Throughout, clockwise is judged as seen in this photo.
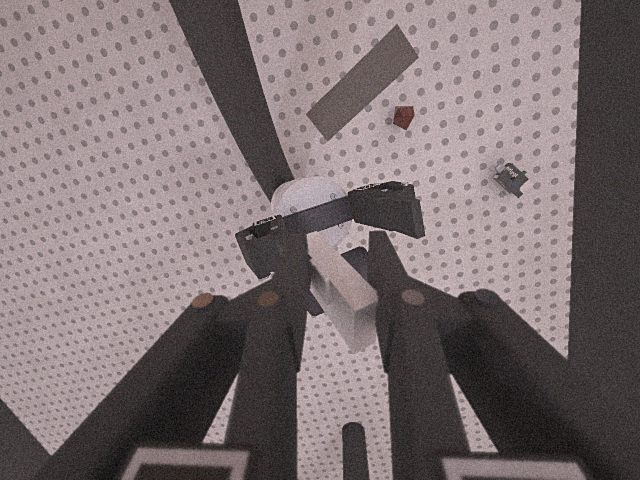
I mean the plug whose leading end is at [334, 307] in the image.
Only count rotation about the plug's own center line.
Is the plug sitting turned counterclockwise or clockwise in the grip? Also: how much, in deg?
Counterclockwise, 30 degrees
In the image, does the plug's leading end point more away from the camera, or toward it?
Away
